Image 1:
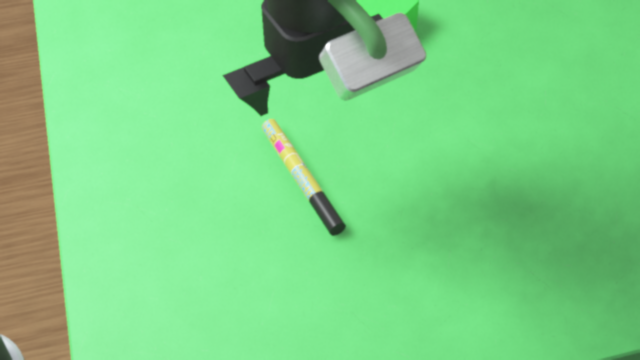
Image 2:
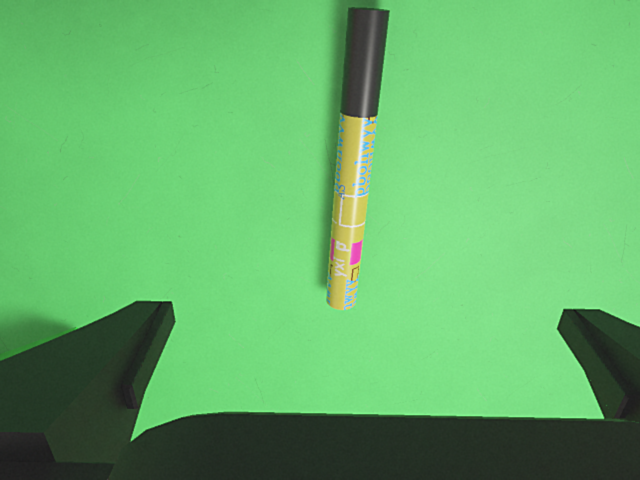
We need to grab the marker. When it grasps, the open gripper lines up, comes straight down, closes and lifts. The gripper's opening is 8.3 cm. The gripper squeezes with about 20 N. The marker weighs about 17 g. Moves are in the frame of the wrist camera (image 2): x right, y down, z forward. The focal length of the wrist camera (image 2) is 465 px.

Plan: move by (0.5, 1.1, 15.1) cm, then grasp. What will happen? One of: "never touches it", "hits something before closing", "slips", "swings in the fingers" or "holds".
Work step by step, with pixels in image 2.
Open fingertips: (270, 289) and (423, 292)
Their height above the table: 0.3 cm
Way in: clear.
The fingers overlap it by 1.3 cm from their tips.
Width at the pads: 1.5 cm
Once gripped, the pads press on it head-on.
Weight: about 17 g
Center of mass: (352, 177), 6.8 cm horizontally from the middle of where it's gripped
The pads can hold that.
Answer: holds
